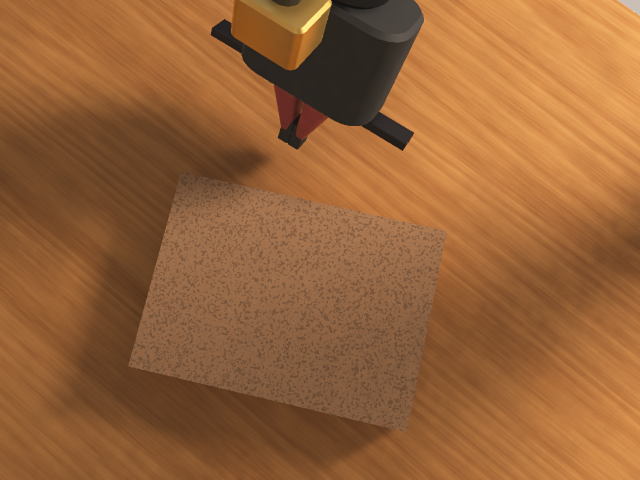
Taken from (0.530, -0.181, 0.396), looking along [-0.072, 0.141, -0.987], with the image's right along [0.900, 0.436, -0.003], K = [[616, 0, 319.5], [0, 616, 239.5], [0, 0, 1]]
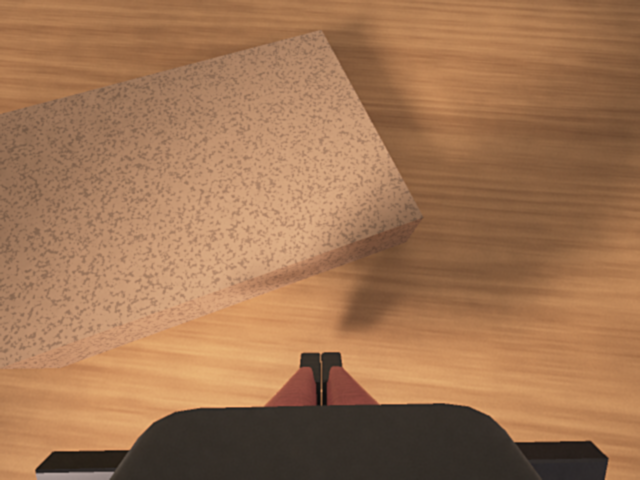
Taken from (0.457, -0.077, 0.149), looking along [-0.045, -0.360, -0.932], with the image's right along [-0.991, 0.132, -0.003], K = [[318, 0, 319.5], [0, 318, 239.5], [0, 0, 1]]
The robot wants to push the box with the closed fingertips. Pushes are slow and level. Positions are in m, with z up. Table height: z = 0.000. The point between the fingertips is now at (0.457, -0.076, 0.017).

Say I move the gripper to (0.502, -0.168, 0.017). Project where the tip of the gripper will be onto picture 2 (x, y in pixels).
(203, 176)

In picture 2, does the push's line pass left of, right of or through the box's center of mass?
Through it

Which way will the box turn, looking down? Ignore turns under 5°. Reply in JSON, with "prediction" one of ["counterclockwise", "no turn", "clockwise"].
{"prediction": "no turn"}
